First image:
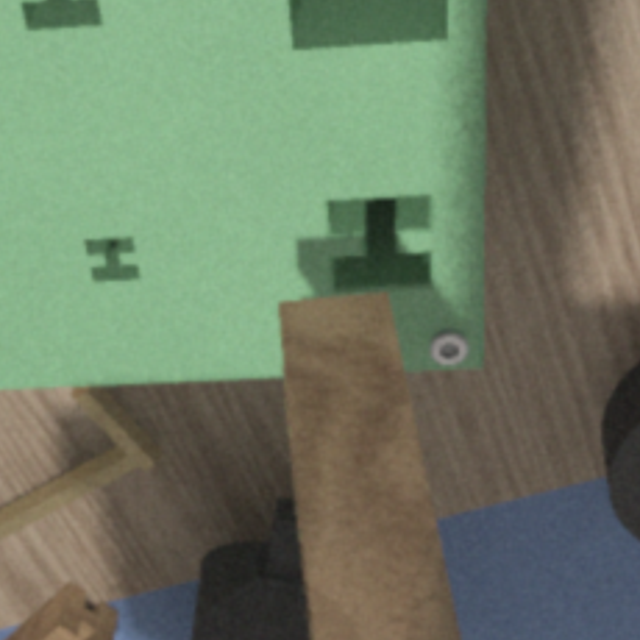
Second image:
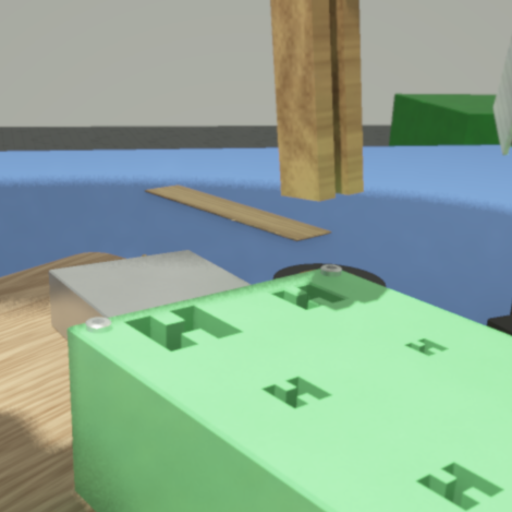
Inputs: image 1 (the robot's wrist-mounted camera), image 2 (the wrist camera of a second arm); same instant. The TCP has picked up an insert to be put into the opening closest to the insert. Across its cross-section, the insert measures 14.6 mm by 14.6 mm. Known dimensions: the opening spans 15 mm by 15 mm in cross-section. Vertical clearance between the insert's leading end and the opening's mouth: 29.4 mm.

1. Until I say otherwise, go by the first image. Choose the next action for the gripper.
Tilt the insert's tail end 6.5° left and 3.4° farther from the camera, pivoting on its tip. Move the insert 0.006 m right and 0.003 m farther from the camera. Then slide it straight in.
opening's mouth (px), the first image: (380, 245)
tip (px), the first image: (334, 344)
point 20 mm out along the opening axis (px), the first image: (379, 323)
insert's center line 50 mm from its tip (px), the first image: (372, 589)
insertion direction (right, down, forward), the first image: [0.05, -0.75, 0.66]
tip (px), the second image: (322, 193)
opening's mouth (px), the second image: (308, 295)
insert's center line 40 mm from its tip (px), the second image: (315, 22)
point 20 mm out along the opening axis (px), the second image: (313, 223)
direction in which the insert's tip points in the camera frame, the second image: [0.07, 0.94, 0.33]
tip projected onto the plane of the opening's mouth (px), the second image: (313, 304)
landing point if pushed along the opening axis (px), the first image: (340, 227)

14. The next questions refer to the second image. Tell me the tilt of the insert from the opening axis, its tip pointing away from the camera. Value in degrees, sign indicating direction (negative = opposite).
-2.9

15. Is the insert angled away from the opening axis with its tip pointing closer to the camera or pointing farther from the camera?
closer
